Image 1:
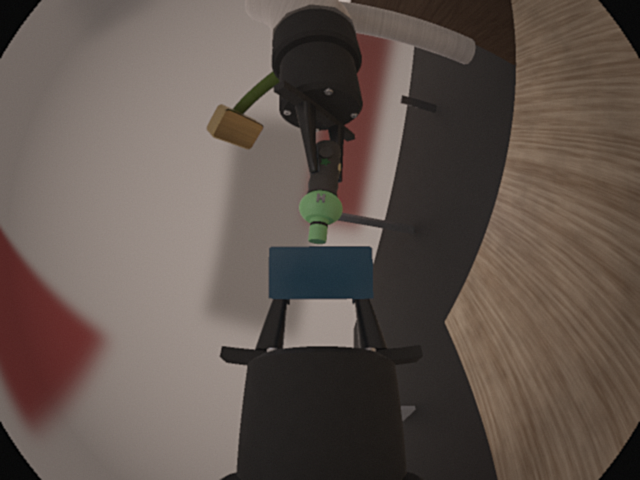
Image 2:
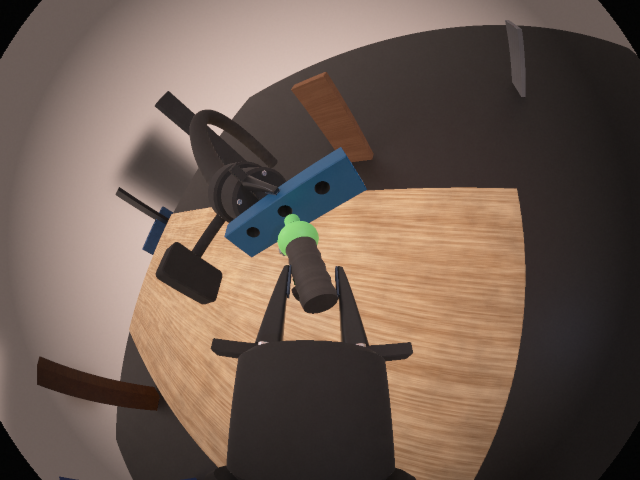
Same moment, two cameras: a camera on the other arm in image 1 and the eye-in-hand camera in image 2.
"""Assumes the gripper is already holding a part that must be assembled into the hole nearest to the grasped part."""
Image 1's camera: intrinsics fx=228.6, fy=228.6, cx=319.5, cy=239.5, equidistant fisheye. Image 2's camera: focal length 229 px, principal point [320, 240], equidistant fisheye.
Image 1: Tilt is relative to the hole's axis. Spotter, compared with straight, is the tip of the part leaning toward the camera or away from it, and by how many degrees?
Toward the camera, 8°
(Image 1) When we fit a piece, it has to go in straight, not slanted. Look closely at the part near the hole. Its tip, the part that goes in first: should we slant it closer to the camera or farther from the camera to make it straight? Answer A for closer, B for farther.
B
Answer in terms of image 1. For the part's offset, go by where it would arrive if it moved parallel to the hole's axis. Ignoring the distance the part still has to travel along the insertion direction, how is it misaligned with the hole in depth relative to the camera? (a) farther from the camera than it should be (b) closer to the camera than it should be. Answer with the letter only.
a
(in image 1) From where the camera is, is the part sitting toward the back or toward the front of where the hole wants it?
back
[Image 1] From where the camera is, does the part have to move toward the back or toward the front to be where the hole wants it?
front
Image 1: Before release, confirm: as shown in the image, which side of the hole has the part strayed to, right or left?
Right
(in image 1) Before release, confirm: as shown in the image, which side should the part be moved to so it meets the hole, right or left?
Left
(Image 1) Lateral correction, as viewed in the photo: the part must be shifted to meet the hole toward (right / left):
Left
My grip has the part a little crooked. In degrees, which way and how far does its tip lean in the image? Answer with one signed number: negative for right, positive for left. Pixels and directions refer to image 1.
6°
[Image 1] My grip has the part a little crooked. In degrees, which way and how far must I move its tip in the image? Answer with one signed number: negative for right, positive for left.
-6°
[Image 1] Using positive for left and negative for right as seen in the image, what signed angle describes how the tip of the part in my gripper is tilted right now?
6°
